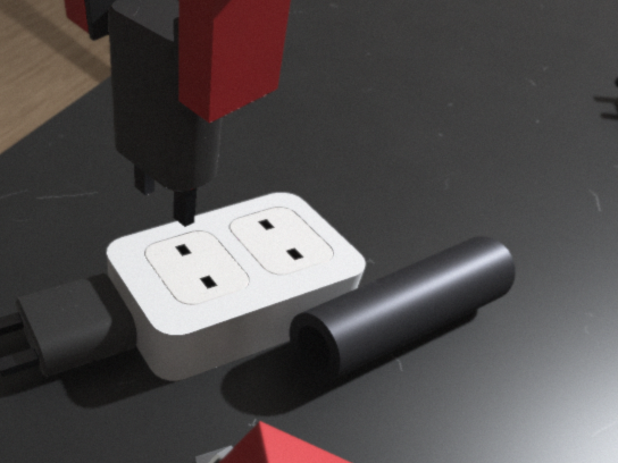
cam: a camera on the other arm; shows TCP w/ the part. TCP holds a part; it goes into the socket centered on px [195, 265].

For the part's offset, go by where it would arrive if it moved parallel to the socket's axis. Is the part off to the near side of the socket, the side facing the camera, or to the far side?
near
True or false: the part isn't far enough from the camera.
True
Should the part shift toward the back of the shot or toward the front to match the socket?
Toward the back
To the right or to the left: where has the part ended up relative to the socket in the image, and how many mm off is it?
To the left, 13.0 mm
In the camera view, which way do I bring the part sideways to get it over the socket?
To the right
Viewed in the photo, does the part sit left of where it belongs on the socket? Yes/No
Yes
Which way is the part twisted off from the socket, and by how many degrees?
Counterclockwise, 11°
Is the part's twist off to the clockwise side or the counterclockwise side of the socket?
counterclockwise
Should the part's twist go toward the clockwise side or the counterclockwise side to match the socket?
clockwise
